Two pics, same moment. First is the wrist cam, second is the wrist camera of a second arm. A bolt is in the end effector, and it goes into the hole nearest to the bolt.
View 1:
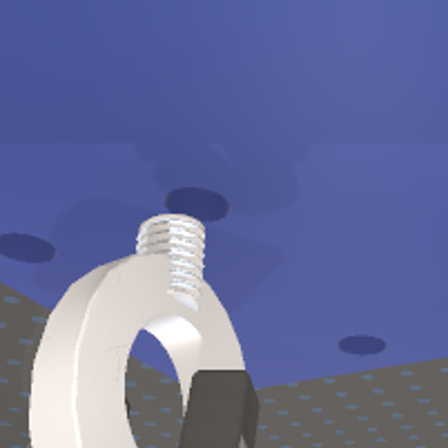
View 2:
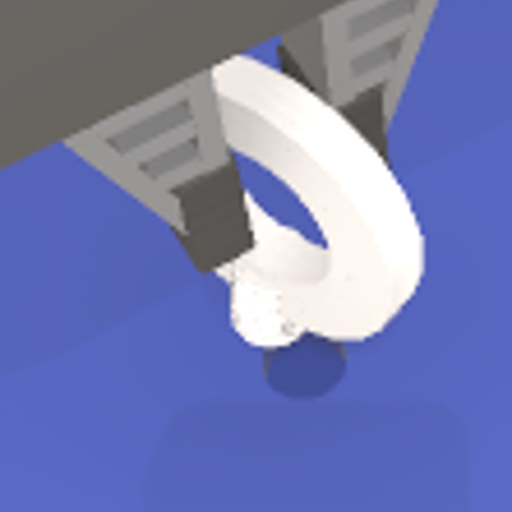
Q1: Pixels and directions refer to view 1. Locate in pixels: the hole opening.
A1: [197, 205]

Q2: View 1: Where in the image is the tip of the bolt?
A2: [172, 229]

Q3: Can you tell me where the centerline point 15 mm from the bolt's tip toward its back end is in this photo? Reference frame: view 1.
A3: [163, 326]

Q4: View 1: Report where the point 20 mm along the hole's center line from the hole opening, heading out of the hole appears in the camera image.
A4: [171, 326]

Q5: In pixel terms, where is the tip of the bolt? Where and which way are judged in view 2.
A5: [271, 314]

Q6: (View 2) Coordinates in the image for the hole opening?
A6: [304, 360]

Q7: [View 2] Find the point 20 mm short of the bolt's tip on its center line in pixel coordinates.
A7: [274, 222]

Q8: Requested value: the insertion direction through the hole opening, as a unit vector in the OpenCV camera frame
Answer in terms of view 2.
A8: [0.00, 0.55, 0.84]

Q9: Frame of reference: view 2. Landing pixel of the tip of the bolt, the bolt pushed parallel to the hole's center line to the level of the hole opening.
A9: [276, 339]

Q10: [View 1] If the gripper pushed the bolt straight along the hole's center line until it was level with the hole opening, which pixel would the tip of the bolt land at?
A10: [181, 190]

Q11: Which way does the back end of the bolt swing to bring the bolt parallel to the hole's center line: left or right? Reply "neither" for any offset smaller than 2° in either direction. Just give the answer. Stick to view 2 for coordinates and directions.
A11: Left

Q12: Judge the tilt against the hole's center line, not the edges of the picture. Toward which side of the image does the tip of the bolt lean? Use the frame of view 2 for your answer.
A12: Left

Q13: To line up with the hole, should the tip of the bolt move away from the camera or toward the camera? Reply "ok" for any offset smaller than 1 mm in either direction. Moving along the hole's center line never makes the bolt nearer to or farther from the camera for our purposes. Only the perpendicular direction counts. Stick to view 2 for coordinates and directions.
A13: Toward

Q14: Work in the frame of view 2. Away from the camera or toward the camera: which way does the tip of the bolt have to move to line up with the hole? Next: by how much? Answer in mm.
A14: 3.7 mm toward

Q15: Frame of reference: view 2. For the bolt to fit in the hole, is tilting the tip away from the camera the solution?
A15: Yes

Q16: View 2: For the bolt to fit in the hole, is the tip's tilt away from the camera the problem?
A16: No

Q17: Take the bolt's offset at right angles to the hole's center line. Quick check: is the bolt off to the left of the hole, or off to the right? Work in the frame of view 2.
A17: It's off to the left.
